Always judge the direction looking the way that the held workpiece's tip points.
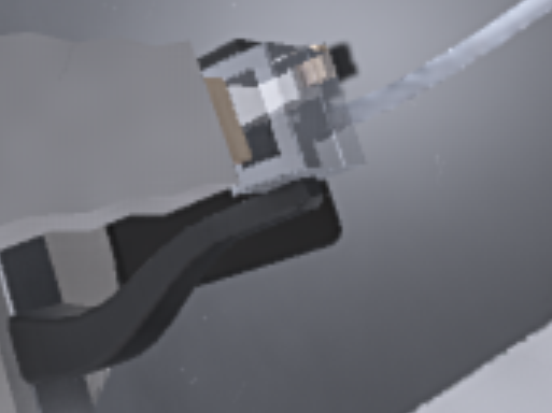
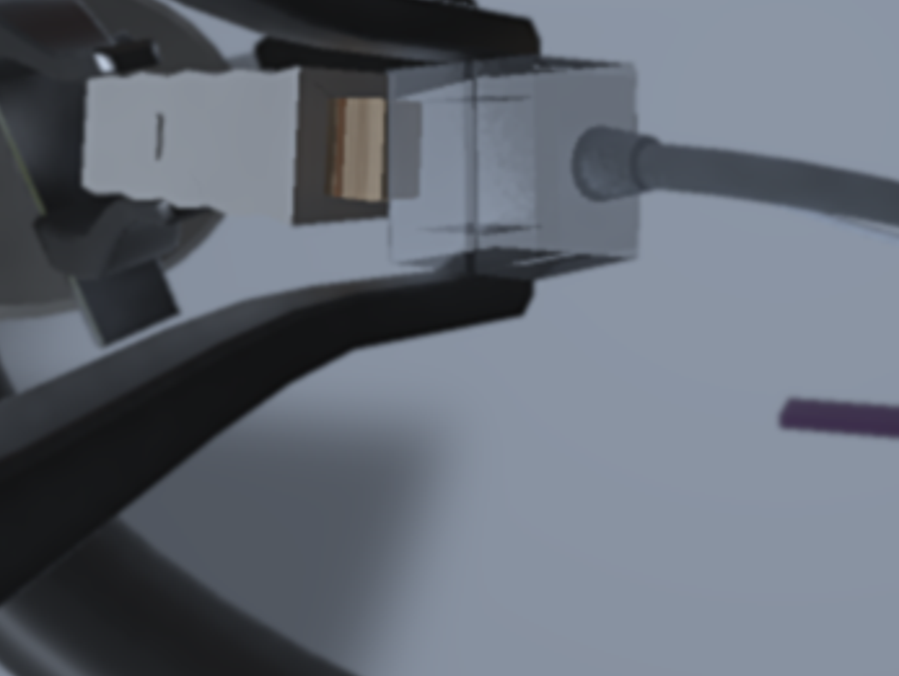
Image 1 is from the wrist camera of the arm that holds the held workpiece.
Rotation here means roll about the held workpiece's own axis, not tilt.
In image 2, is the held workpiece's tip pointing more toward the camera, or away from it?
Toward

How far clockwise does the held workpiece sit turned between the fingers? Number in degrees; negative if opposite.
-19

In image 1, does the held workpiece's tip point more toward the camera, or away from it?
Away
